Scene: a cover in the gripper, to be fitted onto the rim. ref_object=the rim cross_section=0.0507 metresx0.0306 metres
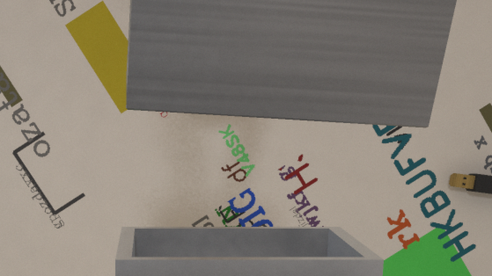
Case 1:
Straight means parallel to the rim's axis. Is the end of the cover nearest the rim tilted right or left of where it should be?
left

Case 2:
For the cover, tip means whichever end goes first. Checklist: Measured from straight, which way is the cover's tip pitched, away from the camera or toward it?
The tip is pitched 9° away from the camera.

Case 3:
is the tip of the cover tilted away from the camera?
yes

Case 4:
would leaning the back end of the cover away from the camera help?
yes

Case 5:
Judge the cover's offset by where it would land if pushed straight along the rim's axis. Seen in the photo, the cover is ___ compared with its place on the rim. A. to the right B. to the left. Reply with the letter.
A
